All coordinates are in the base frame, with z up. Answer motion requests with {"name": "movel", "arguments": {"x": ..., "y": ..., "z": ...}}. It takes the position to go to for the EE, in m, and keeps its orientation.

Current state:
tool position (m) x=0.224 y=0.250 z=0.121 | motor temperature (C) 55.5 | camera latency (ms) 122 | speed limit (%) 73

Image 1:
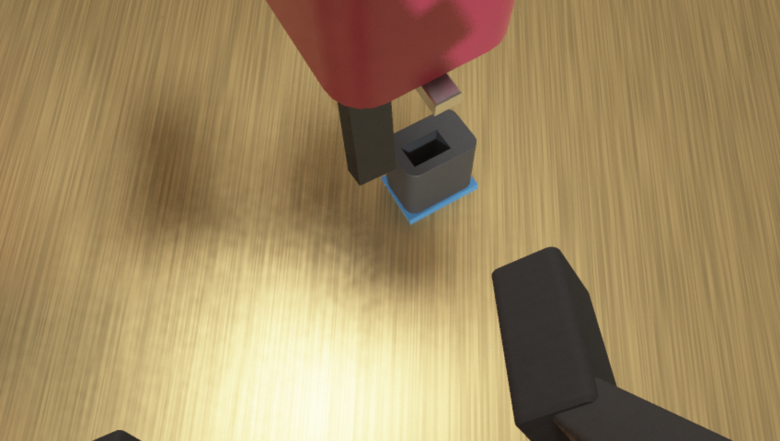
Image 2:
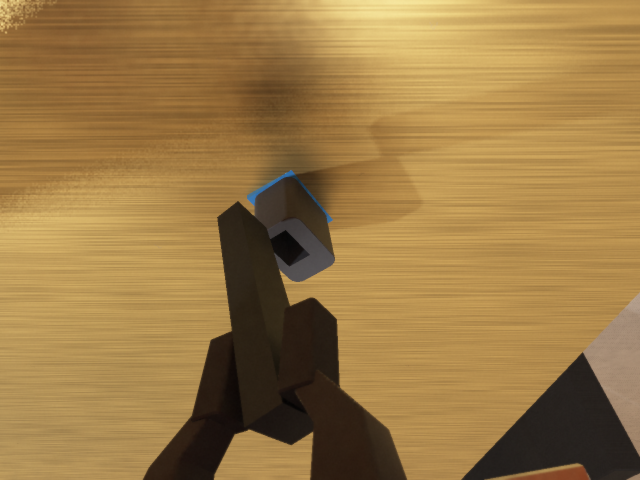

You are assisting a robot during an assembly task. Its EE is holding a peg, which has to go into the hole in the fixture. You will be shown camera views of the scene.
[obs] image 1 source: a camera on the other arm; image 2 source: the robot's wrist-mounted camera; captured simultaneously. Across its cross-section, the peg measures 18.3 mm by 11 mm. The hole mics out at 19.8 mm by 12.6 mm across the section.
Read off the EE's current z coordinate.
0.121 m

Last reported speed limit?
73%
